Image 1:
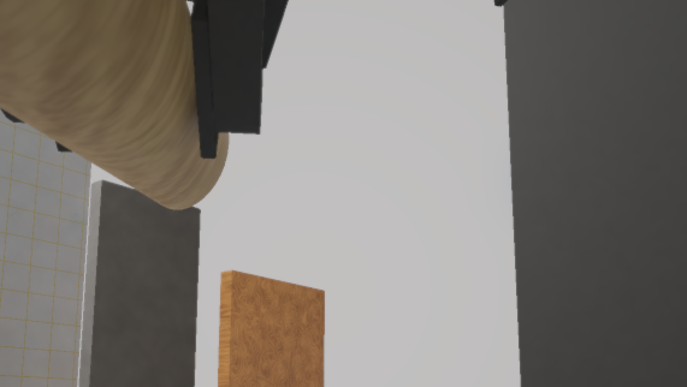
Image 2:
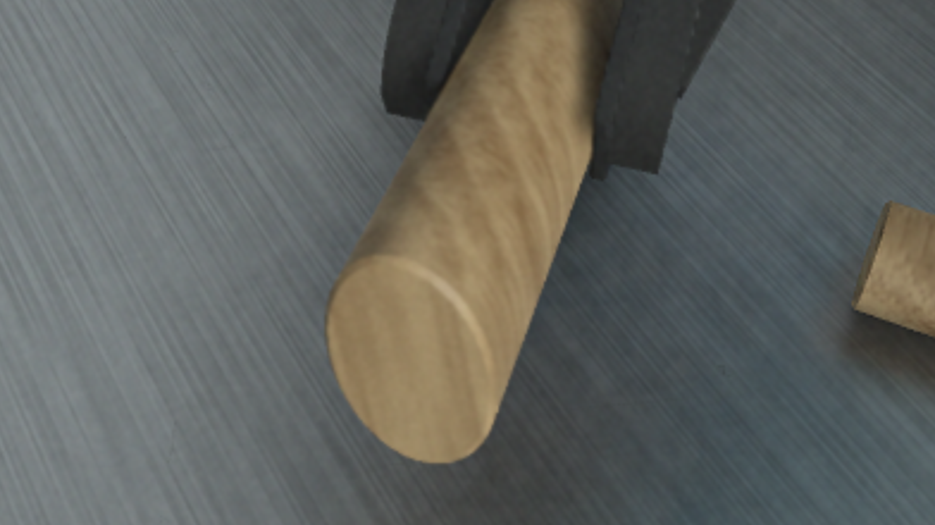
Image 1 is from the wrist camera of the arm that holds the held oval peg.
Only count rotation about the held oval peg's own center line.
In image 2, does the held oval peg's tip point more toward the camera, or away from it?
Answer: toward
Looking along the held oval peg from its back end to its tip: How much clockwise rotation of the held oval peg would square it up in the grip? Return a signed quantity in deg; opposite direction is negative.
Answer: -17
